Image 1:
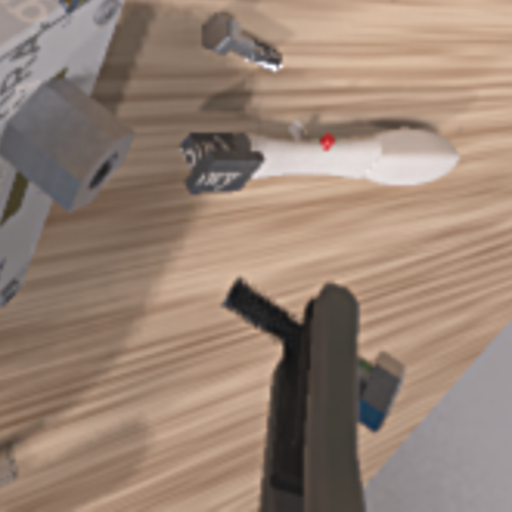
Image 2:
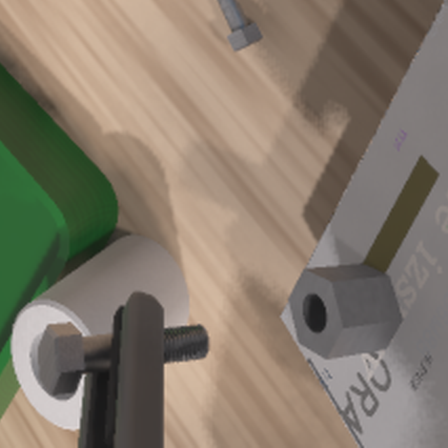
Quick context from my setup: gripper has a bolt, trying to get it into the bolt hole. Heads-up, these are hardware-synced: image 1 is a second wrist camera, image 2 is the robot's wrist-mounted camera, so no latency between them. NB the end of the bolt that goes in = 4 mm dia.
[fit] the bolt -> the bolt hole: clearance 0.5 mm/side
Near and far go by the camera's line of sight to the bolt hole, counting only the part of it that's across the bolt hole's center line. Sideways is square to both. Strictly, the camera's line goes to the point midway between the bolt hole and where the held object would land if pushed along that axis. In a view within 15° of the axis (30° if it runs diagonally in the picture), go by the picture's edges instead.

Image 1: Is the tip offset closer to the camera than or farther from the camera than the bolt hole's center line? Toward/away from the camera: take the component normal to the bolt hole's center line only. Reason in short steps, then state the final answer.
Image 1: tip at (230, 290), bolt hole at (103, 171)
Image 2: tip at (202, 341), bolt hole at (314, 312)
Let g be the gap along the axis, d the offset away from image 1's camera, and s the offset downward in image 1
s ≈ 1.4 mm
In image 1 it looks 20.2 mm out along the axis: 0.97 g + 0.25 d = 20.2
In image 2 it looks 1.5 mm across the axis (down is positive): -0.96 d + 0.29 s = 1.5
Solving: g = 21.1 mm, d = -1.1 mm
Answer: closer
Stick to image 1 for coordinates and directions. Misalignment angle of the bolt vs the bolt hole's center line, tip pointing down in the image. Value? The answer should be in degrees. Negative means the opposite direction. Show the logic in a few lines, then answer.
Tip at (230, 290)
20 mm back along its center line: (380, 392)
If it were straight, that would be at (372, 406)
The difference has a component of 16.4 px up in the image
At about 10.38 px/mm, that's 16.4 / 10.38 = 1.6 mm
Its back end leans asin(1.6 / 20) = 5° that way, so its tip points down in the image
Answer: 5
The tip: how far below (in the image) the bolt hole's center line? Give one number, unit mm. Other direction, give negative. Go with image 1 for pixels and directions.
1.4
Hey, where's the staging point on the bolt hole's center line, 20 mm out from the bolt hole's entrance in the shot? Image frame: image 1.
(230, 273)
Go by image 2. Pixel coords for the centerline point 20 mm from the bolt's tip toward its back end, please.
(59, 358)
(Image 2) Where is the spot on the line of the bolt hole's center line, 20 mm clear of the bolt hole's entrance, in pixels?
(203, 327)
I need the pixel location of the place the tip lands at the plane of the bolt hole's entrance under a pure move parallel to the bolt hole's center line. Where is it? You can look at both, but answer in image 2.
(321, 324)
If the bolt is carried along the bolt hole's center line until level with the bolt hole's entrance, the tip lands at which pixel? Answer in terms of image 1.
(93, 180)
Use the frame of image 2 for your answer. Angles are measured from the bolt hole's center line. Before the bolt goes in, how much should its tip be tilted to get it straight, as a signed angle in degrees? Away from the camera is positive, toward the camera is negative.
+4°
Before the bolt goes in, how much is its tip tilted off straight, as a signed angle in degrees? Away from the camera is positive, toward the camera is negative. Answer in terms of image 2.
-4°
